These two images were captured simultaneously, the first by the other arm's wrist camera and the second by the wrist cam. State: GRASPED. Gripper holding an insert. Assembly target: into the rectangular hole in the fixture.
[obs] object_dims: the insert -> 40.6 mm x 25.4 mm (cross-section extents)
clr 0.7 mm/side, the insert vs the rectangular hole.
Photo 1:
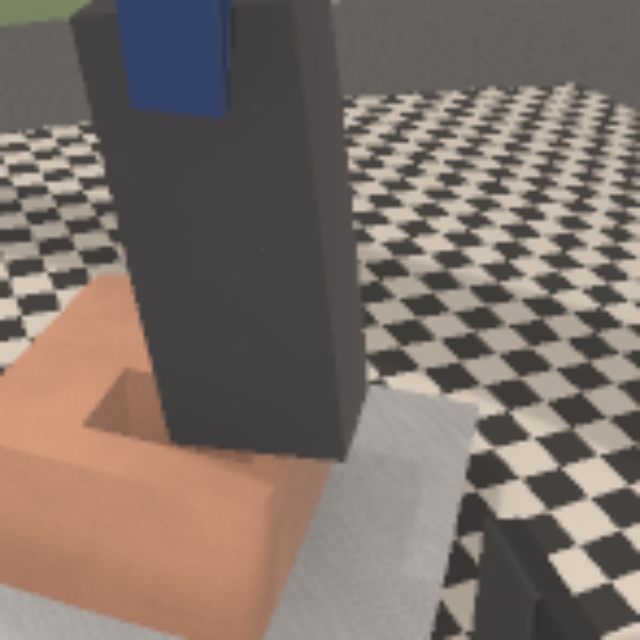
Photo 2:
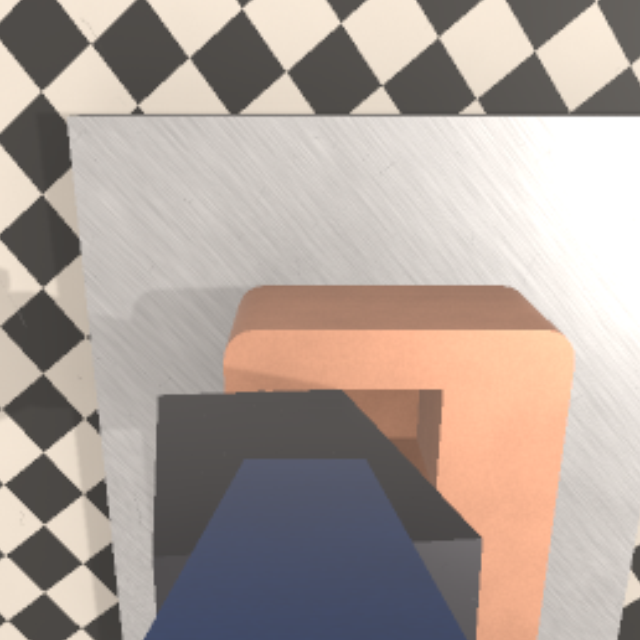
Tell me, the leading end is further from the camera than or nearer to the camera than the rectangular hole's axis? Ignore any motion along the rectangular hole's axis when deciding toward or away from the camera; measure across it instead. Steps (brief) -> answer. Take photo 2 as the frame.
Photo 2: leading end at x=252, y=448, rectangular hole at x=349, y=446
Photo 1: leading end at x=271, y=416, rectangular hole at x=183, y=413
Let g be the gap along the axis, d the offset away from photo 2's camera, and s the offset to the right in photo 2
s ≈ -22.1 mm
In photo 2 it looks -2.3 mm out along the axis: 0.35 g + 0.93 d + 0.14 s = -2.3
In photo 1 it looks -0.9 mm out along the axis: 0.8 g + 0.55 d + 0.22 s = -0.9
Solving: g = 5.9 mm, d = -1.4 mm
So: nearer
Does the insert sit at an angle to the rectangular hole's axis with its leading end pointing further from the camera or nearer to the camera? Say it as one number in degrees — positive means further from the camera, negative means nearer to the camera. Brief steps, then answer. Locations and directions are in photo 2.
If it were straight, the insert would be seen about 20° from end-on
It's seen about 15° from end-on
Its back end leans 20 - 15 = 5° nearer to the camera, so its leading end points further from the camera
So: 5
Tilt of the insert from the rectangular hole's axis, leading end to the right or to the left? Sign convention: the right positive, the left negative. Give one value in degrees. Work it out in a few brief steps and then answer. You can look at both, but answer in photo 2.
Leading end at x=252, y=448
10 mm back along its center line: x=256, y=459
If it were straight, that would be at x=250, y=464
The difference has a component of 6.4 px to the right
At about 4.63 px/mm, that's 6.4 / 4.63 = 1.4 mm
Its back end leans asin(1.4 / 10) = 8° that way, so its leading end points to the left
So: -8
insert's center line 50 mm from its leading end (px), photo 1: x=240, y=227
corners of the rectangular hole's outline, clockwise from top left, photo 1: x=125, y=367, x=282, y=400, x=250, y=464, x=81, y=426
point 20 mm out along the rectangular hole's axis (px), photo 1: x=183, y=343
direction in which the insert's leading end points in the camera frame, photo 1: [0.16, 0.82, 0.55]
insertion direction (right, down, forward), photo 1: [-0.01, 0.86, 0.52]
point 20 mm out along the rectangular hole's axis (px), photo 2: x=353, y=478
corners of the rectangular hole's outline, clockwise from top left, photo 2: x=257, y=390, x=443, y=390, x=435, y=498, x=260, y=498
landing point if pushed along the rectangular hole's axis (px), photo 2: x=253, y=439
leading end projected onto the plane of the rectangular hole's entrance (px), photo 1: x=270, y=436
